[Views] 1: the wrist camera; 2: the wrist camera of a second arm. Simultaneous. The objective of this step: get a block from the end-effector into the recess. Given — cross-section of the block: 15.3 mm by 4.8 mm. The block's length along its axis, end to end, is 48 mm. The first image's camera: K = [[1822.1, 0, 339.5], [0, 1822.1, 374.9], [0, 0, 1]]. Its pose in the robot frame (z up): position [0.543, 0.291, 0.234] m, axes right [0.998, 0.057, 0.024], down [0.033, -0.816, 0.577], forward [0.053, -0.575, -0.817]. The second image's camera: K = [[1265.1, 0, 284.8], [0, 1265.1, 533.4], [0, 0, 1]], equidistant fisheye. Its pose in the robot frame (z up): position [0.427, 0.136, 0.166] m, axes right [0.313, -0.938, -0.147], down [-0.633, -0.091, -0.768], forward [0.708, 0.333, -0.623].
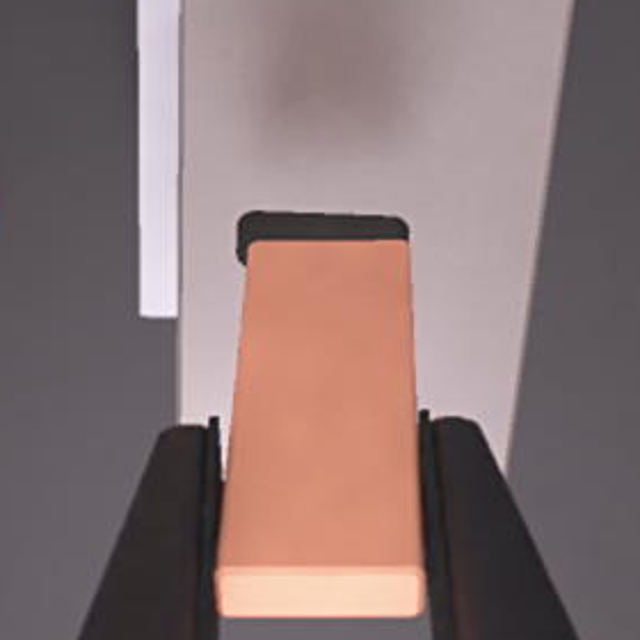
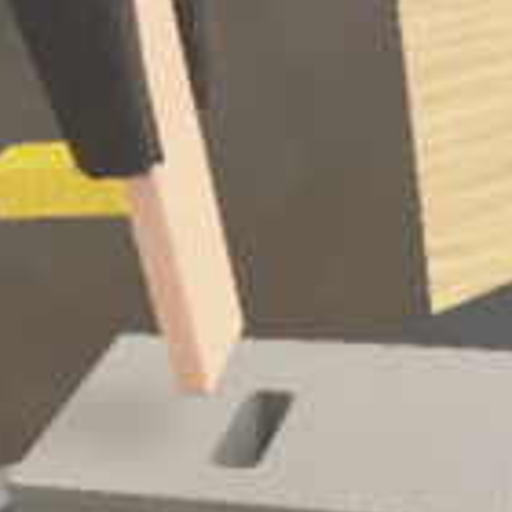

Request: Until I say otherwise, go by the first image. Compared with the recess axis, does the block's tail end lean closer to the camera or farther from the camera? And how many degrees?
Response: 1° closer
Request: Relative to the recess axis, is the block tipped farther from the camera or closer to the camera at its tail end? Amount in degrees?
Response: 1° closer
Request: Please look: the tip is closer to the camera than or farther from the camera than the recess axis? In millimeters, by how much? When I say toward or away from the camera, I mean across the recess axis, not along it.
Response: 4.1 mm closer
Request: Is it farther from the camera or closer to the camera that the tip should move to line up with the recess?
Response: farther
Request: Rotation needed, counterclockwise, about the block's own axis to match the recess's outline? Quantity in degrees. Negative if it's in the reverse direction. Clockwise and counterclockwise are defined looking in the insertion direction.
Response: -4
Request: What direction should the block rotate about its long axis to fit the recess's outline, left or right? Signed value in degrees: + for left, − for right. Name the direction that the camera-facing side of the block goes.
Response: -4
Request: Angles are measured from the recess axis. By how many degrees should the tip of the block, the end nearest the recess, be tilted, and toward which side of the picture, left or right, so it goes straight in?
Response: 2° to the left
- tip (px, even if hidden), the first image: (329, 260)
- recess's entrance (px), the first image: (322, 242)
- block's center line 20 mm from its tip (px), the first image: (326, 379)
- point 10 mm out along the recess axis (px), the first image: (324, 296)
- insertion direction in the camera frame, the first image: [-0.02, -0.58, 0.82]
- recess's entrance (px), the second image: (253, 427)
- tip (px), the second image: (211, 359)
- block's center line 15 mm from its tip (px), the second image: (186, 256)
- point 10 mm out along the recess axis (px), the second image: (240, 362)
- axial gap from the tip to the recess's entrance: 10.1 mm
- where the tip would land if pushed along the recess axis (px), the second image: (225, 424)
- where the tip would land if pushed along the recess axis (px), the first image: (327, 207)
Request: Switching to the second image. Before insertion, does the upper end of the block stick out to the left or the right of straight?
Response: left
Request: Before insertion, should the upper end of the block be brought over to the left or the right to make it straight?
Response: right
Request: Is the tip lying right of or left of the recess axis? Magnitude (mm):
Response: 3.6 mm left
